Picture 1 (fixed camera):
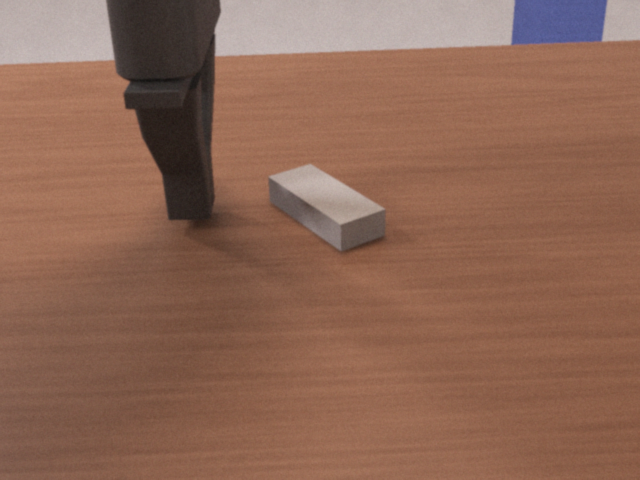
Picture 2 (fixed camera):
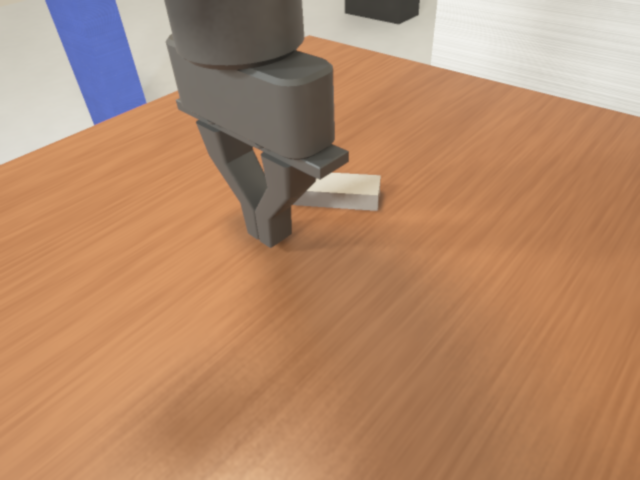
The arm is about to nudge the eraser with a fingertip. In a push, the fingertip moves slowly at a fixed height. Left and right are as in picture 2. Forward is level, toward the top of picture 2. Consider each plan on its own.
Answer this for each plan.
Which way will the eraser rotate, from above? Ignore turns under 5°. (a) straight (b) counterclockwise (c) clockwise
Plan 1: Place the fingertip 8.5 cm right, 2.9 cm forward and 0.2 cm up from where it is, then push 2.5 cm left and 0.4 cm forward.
a
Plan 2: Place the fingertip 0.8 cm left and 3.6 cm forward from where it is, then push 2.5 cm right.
a
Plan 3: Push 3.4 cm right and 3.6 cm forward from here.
c
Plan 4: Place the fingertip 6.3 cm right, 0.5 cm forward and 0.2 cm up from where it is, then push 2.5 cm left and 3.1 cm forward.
b
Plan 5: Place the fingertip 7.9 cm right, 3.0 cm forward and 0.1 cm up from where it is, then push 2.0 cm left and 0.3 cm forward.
a
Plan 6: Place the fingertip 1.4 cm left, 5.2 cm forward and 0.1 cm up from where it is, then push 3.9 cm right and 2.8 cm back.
b
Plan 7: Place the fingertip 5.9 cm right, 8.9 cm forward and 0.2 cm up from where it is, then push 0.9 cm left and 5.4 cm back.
c
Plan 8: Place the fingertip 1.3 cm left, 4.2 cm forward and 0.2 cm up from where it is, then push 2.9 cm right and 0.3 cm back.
a
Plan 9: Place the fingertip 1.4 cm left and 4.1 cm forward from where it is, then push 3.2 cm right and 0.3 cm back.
a
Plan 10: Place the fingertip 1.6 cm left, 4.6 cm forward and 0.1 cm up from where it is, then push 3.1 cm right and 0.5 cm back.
a
